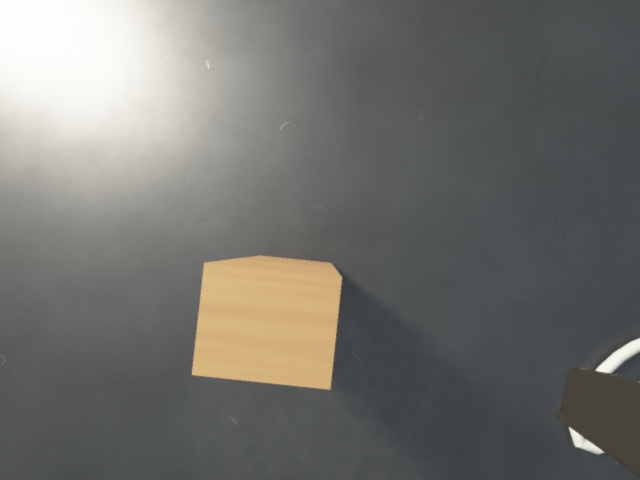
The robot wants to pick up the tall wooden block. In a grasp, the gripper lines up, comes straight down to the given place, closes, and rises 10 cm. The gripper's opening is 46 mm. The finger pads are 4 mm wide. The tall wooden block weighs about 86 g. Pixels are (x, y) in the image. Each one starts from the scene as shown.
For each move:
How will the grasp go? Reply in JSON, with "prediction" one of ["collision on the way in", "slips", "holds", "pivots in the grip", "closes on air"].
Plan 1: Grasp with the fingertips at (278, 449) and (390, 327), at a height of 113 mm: {"prediction": "closes on air"}
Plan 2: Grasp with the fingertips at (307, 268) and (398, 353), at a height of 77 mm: {"prediction": "collision on the way in"}
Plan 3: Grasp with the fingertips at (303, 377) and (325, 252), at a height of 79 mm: {"prediction": "holds"}
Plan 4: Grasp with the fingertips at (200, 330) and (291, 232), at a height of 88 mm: {"prediction": "slips"}
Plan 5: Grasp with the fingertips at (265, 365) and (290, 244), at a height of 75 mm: {"prediction": "holds"}
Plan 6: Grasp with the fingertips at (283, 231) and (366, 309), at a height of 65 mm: {"prediction": "slips"}
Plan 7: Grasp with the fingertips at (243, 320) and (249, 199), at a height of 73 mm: {"prediction": "collision on the way in"}
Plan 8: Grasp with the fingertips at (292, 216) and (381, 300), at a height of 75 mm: {"prediction": "slips"}
